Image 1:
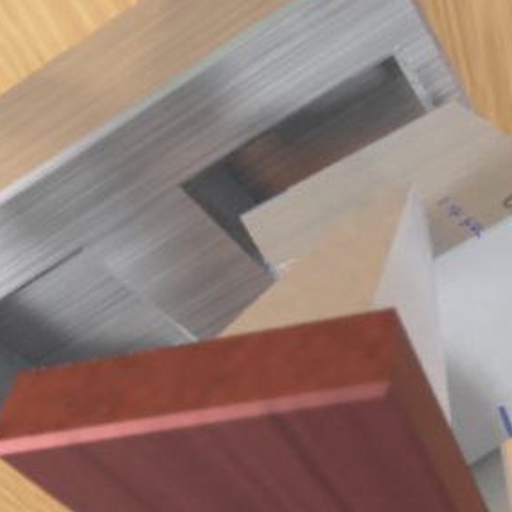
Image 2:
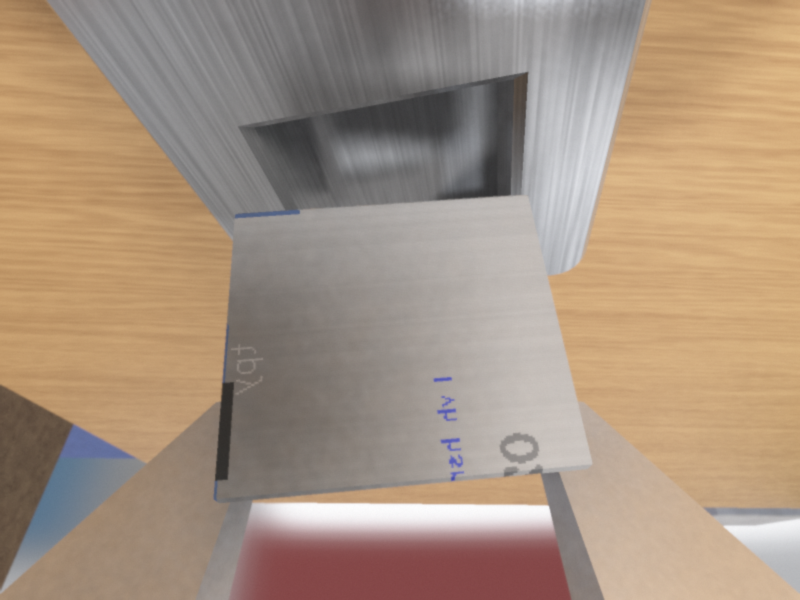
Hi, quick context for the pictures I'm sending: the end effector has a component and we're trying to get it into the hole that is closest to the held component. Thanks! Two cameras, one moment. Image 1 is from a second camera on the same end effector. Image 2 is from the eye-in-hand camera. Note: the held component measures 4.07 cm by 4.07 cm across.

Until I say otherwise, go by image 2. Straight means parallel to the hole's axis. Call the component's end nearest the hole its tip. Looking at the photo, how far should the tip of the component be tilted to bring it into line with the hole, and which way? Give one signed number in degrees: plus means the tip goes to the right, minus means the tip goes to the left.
5°
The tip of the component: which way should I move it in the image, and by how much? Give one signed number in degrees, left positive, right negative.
-5°
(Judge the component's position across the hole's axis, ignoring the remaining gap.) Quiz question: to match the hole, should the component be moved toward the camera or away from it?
Toward it
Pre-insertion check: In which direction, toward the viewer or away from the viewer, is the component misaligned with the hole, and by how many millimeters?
Away from the viewer, 3.1 mm
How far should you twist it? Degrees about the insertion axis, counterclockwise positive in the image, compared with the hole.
+11
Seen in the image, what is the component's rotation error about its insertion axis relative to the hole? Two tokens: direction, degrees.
clockwise 11
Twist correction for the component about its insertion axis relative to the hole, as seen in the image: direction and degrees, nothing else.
counterclockwise 11°
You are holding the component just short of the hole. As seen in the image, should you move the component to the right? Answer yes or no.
Yes
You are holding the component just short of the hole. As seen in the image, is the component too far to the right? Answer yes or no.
No
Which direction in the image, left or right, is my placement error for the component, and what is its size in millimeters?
Left, 3.0 mm
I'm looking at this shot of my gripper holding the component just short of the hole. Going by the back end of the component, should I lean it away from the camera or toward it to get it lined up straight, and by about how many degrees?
Toward the camera, 12°
